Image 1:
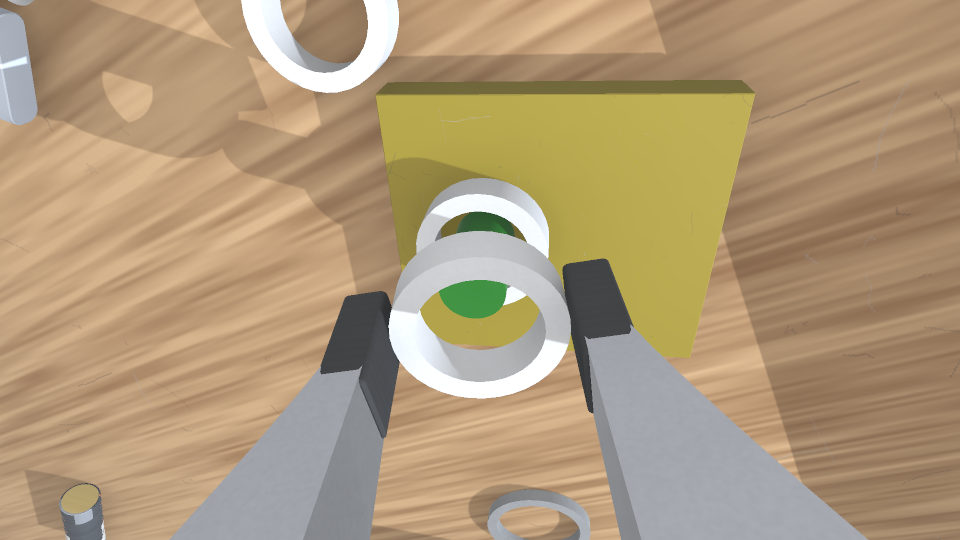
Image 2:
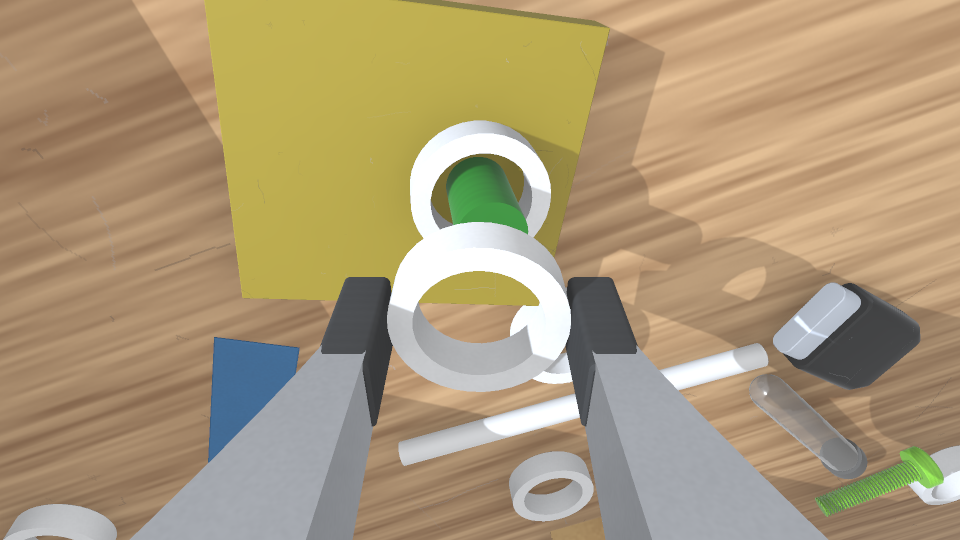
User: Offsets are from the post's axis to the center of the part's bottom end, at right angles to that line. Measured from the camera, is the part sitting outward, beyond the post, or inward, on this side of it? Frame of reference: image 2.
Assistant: Outward

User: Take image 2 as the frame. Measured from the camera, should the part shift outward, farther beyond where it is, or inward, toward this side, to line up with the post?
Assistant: Inward

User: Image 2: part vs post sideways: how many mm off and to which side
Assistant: 5.2 mm, left

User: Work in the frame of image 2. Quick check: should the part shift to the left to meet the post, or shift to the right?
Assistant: It should shift to the right.

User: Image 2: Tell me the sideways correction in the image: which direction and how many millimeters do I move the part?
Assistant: Right, 5.2 mm

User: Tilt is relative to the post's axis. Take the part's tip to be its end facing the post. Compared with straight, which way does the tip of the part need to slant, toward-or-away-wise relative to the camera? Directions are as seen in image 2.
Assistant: Toward the camera

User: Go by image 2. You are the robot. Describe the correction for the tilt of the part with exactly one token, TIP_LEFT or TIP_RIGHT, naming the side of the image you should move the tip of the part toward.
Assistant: TIP_LEFT
